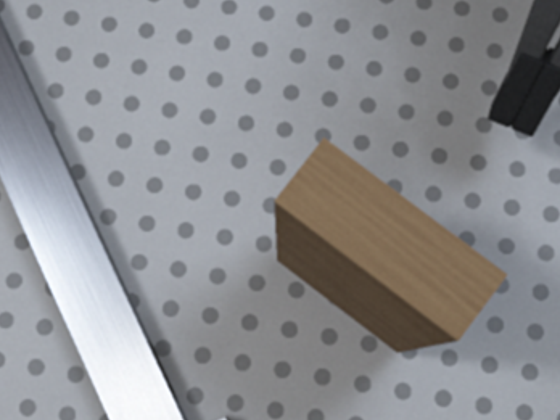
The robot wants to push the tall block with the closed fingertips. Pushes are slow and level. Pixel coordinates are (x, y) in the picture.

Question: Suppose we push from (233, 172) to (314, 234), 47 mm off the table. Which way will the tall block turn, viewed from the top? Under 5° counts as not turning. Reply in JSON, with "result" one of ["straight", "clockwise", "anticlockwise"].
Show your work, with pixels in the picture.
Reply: In the picture, it goes mostly right.
The center of mass is at (367, 266). Projected to the push's height, it's at (363, 271).
The push's line passes through the center of mass.
Pushing right, through the center of mass, slides it with almost no turn.
Answer: {"result": "straight"}
